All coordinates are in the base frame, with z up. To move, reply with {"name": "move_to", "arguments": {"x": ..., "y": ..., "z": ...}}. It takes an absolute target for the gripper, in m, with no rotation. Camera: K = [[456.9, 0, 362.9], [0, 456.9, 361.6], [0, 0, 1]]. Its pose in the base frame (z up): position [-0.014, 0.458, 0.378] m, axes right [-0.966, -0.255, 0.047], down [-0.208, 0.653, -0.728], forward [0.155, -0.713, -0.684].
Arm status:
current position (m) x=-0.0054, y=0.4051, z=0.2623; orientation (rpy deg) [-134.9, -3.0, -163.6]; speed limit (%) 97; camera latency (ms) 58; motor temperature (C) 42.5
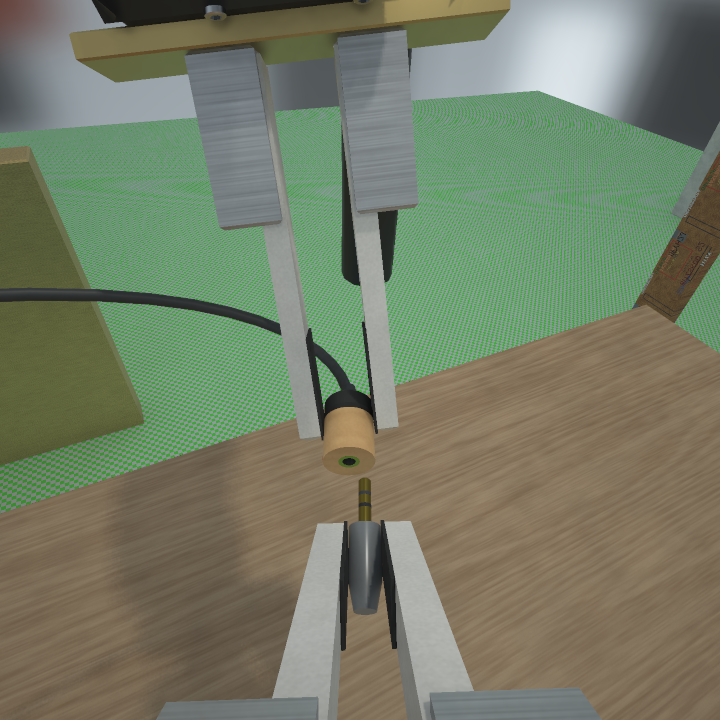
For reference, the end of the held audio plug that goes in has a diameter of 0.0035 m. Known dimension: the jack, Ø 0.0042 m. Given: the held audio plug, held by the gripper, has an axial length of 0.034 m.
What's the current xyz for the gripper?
x=-0.0054, y=0.4051, z=0.2623

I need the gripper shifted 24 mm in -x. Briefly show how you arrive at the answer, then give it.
Now at x=-0.0054, y=0.4051, z=0.2623
Move by x=-0.0240, y=0.0000, z=0.0000
x: -0.0054 - 0.0240 = -0.0294
y: 0.4051 + 0.0000 = 0.4051
z: 0.2623 + 0.0000 = 0.2623
Final answer: {"name": "move_to", "arguments": {"x": -0.0294, "y": 0.4051, "z": 0.2623}}

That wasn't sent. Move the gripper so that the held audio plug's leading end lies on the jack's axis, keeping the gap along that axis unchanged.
{"name": "move_to", "arguments": {"x": -0.0012, "y": 0.4061, "z": 0.2567}}

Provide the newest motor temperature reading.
42.5 C
